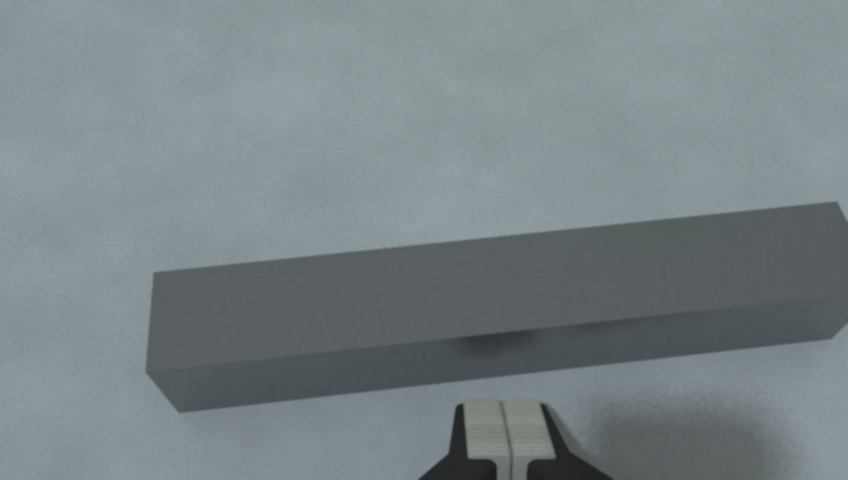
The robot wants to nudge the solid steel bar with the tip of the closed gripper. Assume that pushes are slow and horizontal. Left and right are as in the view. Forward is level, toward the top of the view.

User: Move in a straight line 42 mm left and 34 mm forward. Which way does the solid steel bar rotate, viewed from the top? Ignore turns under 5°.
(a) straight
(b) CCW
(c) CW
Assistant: c
